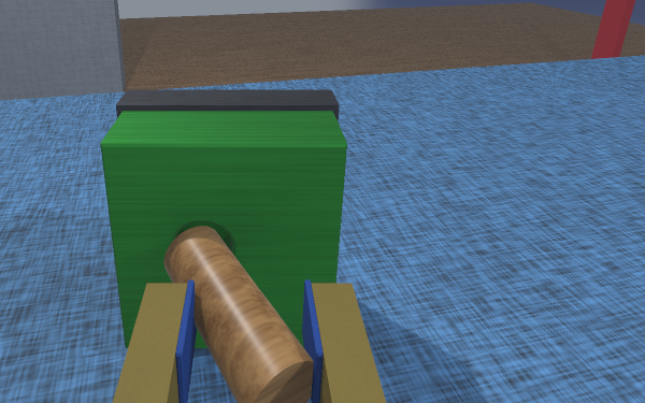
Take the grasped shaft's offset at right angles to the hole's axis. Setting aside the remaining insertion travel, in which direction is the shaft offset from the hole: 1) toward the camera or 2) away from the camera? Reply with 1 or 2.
1
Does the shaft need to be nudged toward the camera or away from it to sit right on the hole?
Away from it
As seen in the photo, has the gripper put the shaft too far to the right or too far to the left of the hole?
It has put it too far to the left.
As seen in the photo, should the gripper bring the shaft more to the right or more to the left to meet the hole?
It should bring it more to the right.
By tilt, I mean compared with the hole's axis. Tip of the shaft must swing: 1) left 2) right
2
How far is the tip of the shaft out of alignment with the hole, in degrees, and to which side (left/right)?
30 degrees, left
